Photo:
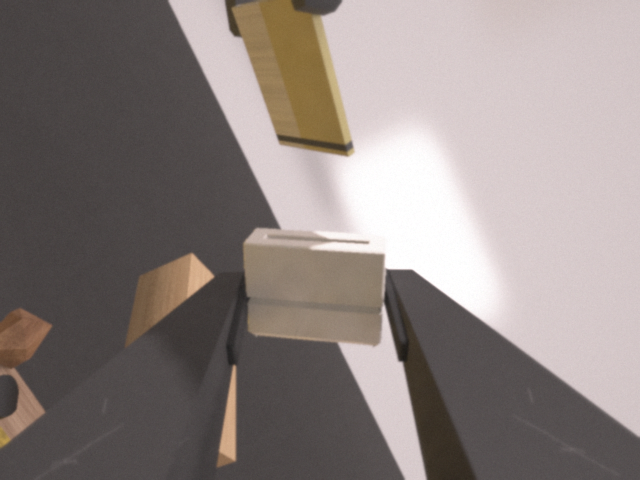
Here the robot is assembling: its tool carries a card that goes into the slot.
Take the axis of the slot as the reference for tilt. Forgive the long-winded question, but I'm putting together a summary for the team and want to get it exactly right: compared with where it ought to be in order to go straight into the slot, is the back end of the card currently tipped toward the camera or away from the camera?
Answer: Toward

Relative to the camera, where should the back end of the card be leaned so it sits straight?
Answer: Away from the camera

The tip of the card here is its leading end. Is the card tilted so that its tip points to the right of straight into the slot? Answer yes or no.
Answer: yes

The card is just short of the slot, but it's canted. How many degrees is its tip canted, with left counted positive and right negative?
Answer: -16°

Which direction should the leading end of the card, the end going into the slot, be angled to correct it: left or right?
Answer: left

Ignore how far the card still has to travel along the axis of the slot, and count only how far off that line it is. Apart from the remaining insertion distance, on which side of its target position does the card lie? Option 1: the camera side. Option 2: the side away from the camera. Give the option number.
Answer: 2

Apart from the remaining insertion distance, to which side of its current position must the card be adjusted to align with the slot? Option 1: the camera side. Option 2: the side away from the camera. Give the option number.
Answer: 1

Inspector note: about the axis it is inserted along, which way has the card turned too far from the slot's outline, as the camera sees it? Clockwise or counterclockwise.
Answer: clockwise

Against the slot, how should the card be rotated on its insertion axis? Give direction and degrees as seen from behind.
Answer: Anticlockwise 39°

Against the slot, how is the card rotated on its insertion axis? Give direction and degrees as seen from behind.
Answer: Clockwise 39°
